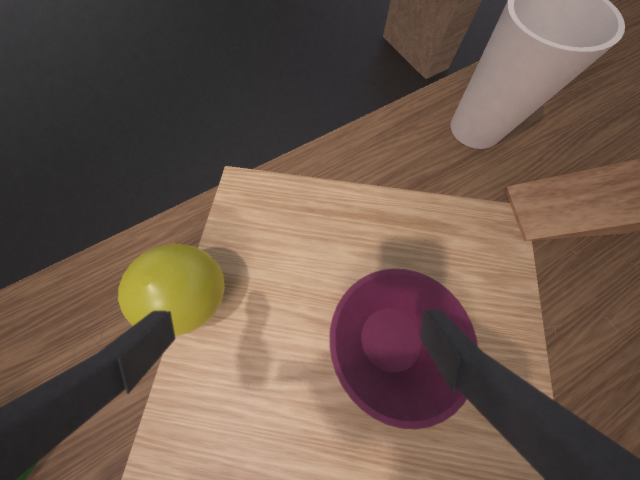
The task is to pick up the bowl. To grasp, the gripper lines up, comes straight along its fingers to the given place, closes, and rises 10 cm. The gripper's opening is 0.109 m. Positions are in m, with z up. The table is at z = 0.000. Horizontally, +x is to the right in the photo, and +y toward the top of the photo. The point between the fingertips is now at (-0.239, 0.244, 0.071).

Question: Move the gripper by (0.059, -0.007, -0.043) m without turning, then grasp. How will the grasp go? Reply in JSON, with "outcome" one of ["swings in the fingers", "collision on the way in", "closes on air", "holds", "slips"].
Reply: {"outcome": "holds"}

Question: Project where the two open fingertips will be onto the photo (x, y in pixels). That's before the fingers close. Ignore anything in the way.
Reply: (310, 338) and (494, 337)

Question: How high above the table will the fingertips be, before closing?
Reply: 0.029 m
